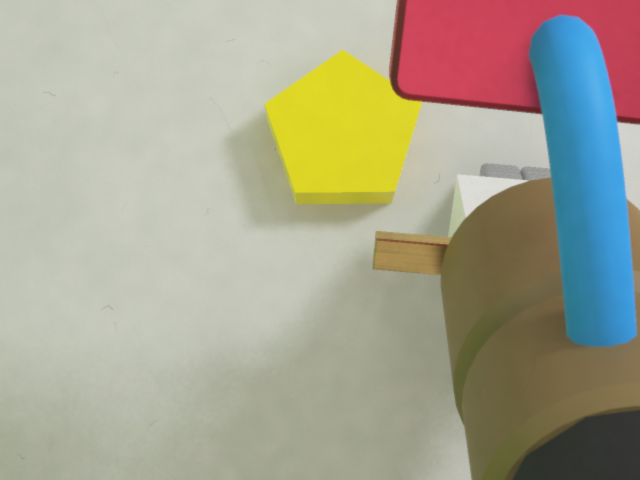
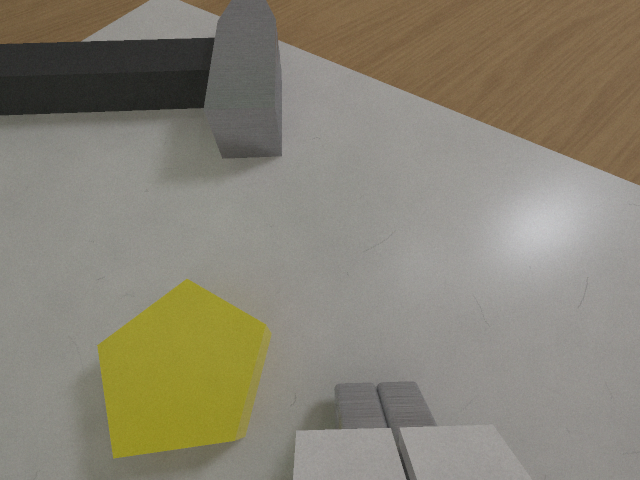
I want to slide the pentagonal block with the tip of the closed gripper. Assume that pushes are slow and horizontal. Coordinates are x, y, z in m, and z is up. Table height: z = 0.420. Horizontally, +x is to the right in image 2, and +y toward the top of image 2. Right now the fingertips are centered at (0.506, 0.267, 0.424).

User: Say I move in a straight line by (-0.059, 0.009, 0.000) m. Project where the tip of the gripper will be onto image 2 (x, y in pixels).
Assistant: (204, 368)

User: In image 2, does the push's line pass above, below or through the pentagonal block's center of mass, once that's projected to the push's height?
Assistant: Through it

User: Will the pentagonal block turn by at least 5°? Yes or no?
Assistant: No
